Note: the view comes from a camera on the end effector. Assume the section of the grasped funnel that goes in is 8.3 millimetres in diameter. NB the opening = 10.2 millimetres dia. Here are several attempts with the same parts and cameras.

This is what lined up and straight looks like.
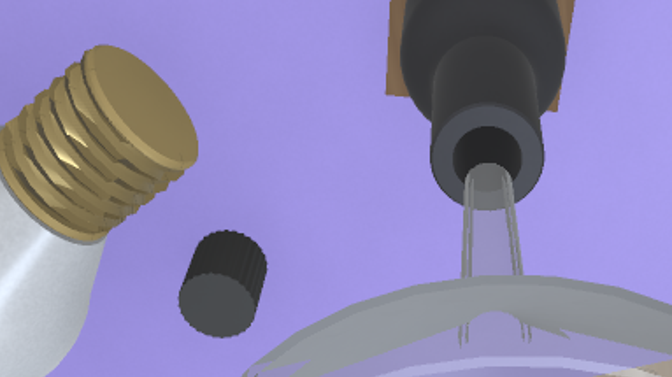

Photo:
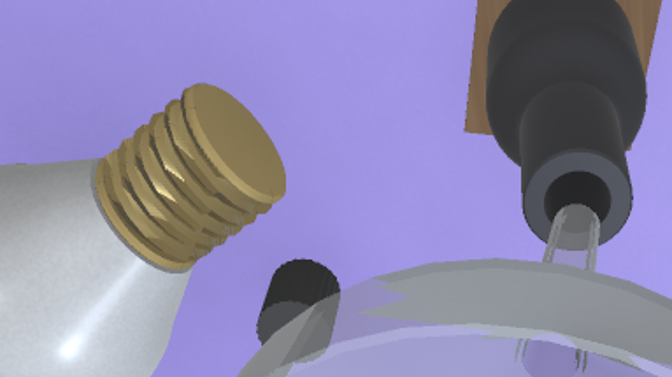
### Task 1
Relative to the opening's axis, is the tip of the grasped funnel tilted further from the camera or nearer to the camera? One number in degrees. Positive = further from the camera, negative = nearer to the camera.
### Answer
5
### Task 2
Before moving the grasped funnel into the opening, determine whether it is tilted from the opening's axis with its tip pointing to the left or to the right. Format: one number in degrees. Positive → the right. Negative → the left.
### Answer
7
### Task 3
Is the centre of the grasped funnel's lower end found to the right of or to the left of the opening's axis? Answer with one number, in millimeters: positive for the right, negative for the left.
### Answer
-1
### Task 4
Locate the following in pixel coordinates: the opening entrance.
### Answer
(577, 202)
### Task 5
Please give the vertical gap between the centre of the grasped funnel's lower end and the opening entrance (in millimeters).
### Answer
10

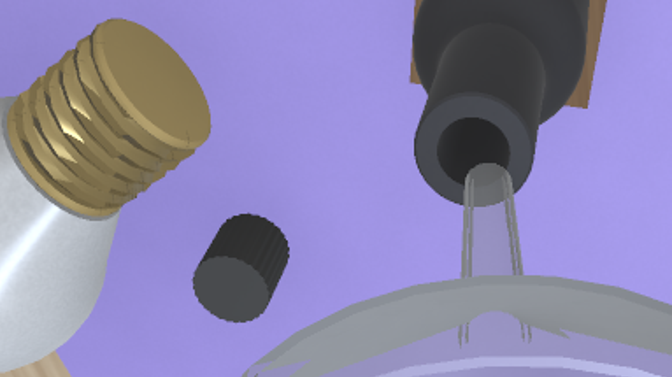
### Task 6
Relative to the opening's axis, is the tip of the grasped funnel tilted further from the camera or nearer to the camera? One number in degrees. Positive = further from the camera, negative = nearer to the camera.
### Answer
1
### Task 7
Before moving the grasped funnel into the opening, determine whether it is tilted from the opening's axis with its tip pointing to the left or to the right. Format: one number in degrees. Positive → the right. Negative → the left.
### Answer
-6
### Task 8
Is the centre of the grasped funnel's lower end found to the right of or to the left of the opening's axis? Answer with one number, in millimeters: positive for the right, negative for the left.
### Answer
3
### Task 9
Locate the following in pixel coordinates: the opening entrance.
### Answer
(473, 152)
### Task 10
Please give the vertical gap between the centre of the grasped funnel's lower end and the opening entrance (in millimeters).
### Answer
1

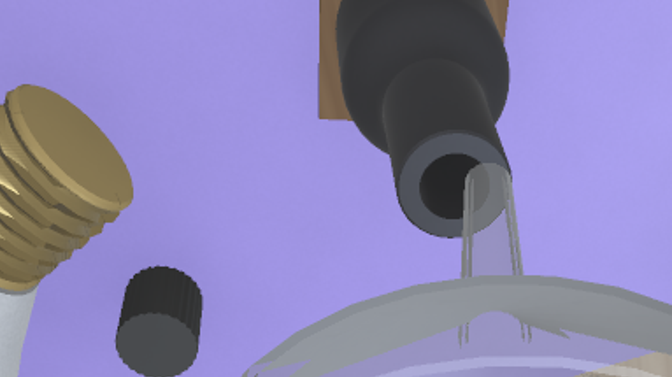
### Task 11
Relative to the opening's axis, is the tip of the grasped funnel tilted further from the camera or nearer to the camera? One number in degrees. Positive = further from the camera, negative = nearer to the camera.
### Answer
2
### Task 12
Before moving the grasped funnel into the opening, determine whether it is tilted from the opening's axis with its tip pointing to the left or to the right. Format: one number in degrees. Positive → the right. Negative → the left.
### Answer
7
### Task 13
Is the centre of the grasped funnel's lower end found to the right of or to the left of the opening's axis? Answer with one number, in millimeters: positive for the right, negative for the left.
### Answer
5
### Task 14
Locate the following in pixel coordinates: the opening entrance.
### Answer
(454, 187)
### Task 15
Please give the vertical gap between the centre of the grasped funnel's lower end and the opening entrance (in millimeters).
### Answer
4

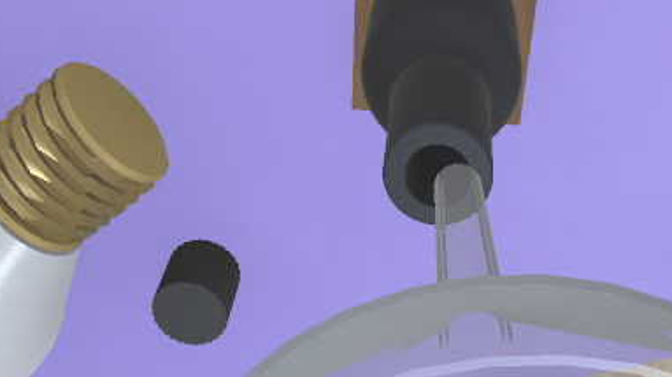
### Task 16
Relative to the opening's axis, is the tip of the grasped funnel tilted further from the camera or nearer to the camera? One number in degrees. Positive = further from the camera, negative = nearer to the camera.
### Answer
0
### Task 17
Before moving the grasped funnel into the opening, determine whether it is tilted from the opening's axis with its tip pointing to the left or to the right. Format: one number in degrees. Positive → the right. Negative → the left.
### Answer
-3
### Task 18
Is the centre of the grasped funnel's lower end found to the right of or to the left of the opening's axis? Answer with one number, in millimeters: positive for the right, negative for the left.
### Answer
3
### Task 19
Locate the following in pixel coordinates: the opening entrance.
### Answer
(438, 176)
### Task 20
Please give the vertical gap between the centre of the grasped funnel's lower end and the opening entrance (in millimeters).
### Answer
12

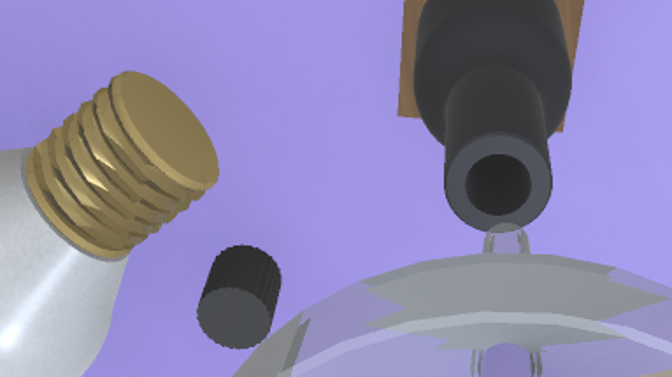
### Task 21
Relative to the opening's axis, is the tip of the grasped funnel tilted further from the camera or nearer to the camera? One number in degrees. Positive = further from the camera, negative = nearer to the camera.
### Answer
7
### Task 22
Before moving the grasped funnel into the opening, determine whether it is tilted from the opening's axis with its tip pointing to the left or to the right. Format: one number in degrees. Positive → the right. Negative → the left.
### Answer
1
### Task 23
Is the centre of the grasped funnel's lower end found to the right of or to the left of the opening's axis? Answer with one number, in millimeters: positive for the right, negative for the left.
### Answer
1
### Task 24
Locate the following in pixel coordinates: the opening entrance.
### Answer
(498, 185)
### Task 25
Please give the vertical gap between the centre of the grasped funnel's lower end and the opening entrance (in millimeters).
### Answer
14
